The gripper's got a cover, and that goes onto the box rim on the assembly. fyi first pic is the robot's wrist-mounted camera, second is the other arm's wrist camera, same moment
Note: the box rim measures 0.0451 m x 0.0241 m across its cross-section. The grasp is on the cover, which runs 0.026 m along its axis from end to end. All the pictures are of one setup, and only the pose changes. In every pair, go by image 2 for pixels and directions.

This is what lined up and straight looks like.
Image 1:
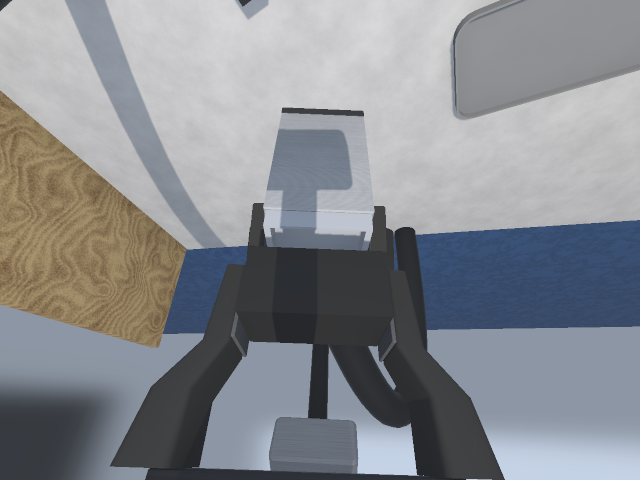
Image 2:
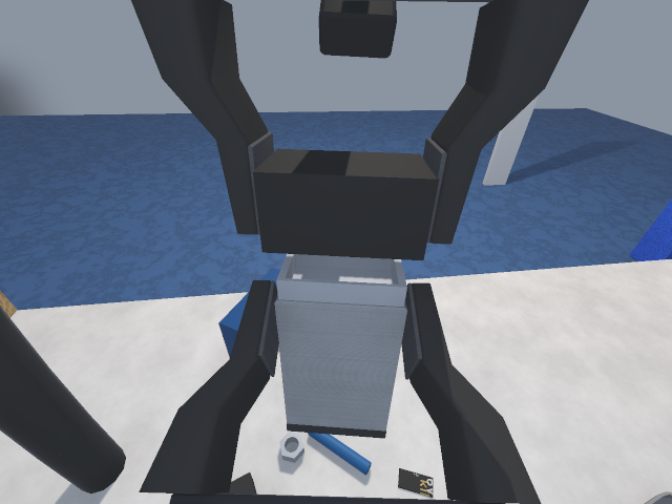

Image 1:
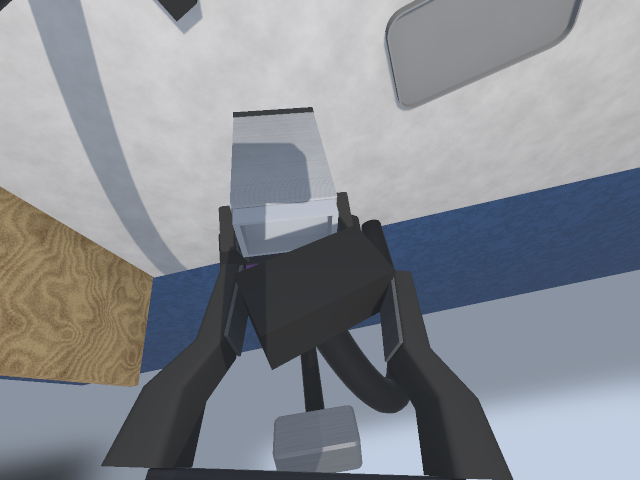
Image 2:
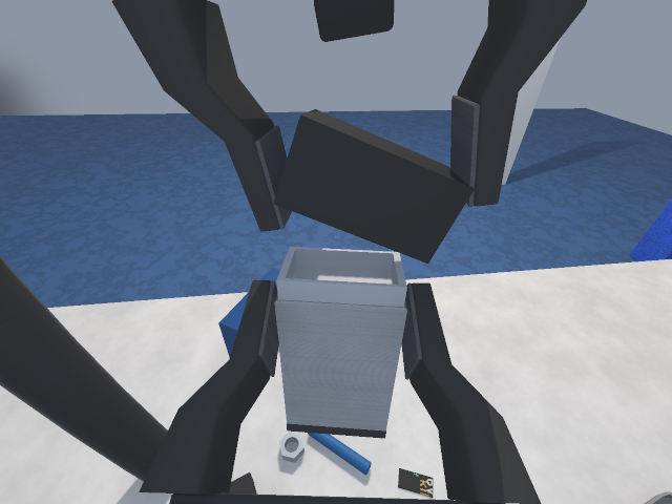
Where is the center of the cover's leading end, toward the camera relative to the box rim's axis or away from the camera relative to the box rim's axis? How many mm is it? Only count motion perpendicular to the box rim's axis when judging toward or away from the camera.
Away, 0.5 mm
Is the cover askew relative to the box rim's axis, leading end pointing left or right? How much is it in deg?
Left, 20°
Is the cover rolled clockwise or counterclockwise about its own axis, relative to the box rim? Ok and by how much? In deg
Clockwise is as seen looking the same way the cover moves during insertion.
Clockwise, 1°

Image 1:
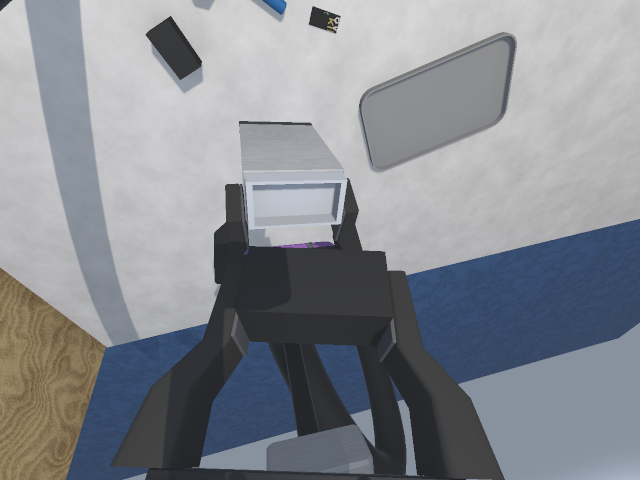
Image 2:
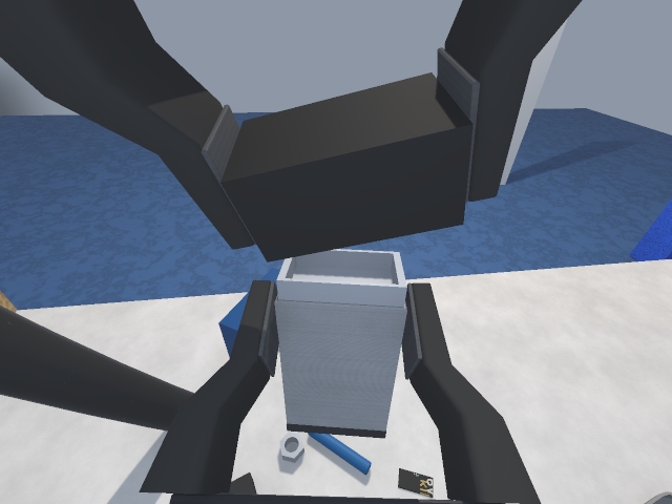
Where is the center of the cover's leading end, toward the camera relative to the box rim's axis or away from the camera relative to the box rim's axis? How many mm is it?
Toward, 14.5 mm
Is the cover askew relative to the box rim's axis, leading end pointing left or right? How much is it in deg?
Right, 13°
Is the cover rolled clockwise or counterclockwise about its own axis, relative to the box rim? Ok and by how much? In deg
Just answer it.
Counterclockwise, 5°

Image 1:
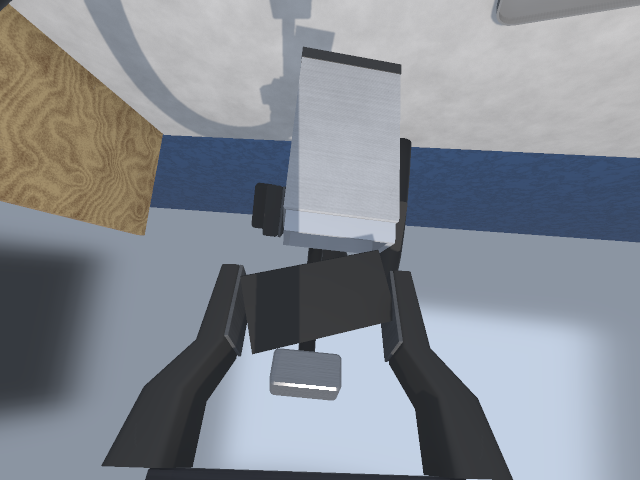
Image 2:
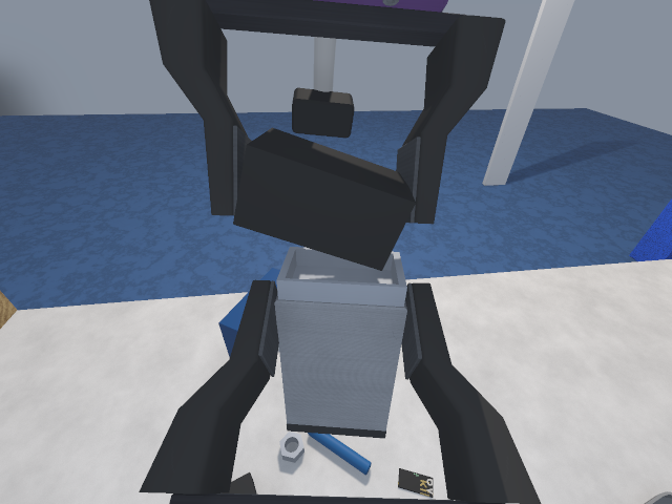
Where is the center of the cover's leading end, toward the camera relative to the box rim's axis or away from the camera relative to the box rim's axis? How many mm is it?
Away, 4.7 mm
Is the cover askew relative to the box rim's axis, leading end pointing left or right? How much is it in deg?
Left, 17°
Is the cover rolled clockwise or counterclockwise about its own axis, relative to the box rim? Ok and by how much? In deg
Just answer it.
0°

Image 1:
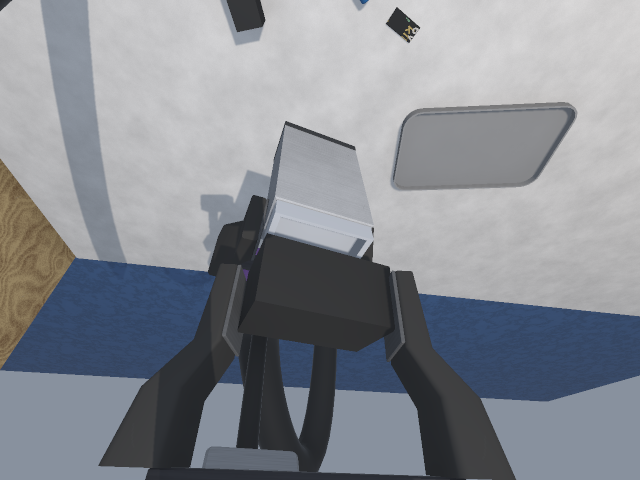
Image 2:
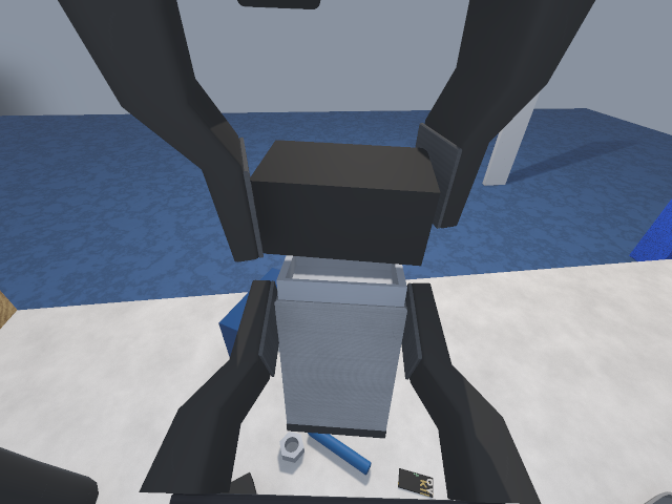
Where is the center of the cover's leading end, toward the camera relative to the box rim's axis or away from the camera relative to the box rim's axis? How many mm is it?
Toward, 0.1 mm
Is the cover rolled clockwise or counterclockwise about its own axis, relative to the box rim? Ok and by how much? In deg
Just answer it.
Clockwise, 2°
